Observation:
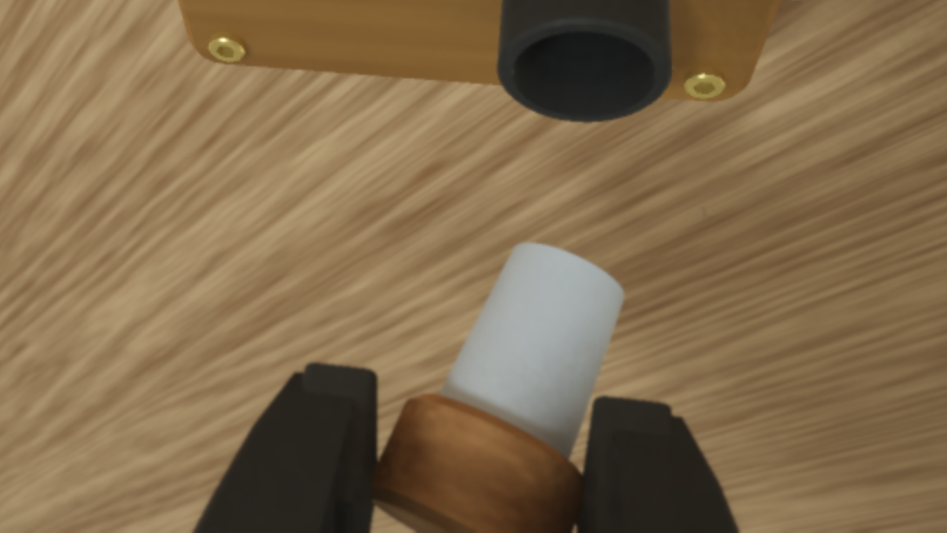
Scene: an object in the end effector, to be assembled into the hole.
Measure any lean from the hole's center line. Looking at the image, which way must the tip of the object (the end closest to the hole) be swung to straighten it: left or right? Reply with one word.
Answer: left
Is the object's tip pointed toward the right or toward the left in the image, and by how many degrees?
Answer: Toward the right, 20°
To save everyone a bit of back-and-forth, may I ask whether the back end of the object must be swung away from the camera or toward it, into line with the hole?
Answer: Toward
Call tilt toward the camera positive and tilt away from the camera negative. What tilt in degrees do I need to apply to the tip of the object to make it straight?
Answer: -7°
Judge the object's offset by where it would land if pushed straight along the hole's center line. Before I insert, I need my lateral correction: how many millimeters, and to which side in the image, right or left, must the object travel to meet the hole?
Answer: 1.0 mm, right
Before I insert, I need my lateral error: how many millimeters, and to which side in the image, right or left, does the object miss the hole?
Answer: 1.0 mm, left
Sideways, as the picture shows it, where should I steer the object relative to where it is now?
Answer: Further right
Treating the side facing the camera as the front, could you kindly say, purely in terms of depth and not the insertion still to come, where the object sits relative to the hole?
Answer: Behind it
